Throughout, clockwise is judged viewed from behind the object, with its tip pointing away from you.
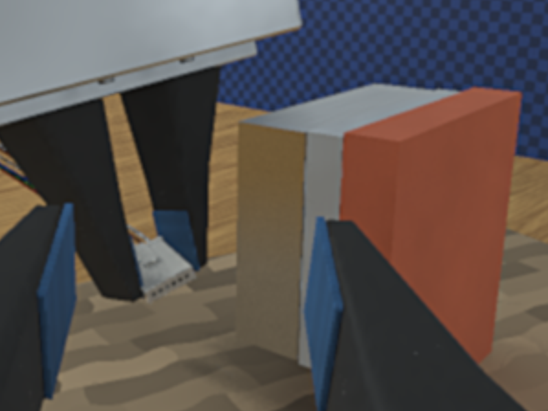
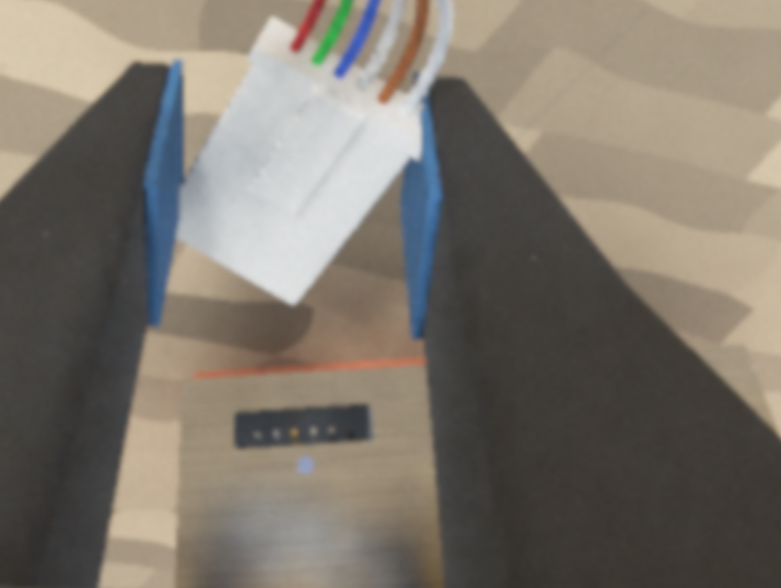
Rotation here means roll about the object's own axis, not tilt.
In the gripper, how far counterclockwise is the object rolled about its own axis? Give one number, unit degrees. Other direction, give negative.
-16
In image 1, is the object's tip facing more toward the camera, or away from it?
toward
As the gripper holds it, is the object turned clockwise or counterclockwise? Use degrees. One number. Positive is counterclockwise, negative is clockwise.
-16
